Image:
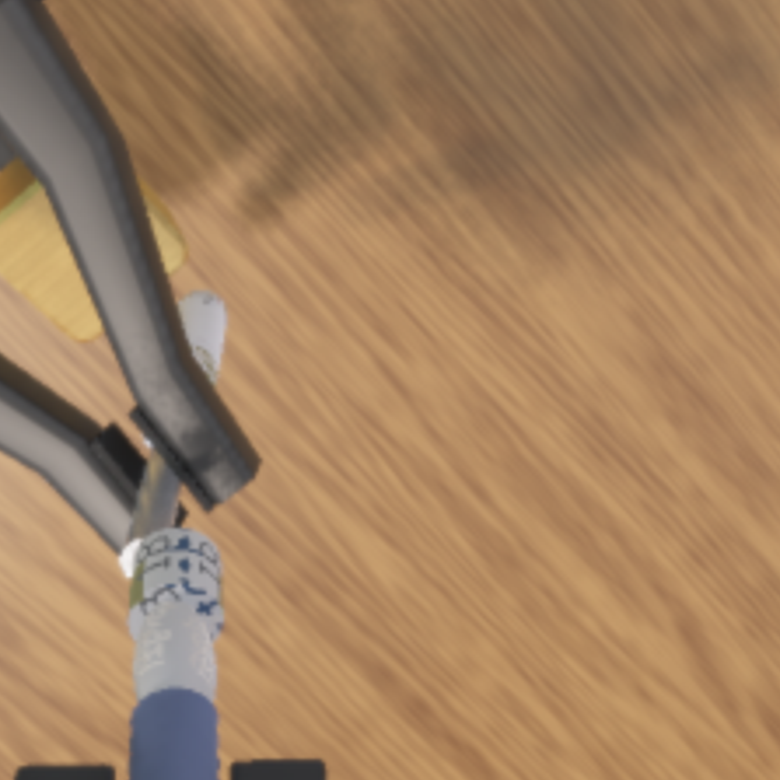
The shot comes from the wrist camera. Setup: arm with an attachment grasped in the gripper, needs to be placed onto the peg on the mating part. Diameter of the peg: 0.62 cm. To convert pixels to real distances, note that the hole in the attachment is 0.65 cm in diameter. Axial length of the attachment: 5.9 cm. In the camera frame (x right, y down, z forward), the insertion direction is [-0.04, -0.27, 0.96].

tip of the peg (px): (143, 561)
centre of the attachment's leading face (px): (176, 562)
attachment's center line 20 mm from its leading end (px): (175, 666)
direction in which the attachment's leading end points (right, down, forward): [-0.10, -0.46, 0.88]
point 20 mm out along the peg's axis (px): (127, 631)
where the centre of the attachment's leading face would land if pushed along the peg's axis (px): (181, 535)

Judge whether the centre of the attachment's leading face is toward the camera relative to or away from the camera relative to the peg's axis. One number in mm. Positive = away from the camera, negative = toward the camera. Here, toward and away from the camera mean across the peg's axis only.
-4.7

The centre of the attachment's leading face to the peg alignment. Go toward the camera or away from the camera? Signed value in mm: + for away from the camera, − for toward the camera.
4.7

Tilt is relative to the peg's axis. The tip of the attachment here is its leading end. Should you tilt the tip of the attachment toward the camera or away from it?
away

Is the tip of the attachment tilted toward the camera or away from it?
toward

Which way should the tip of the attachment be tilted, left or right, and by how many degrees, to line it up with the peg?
Right, 6 degrees

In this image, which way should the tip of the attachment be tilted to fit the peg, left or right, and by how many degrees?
Right, 6 degrees
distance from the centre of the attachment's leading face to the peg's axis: 6.4 mm
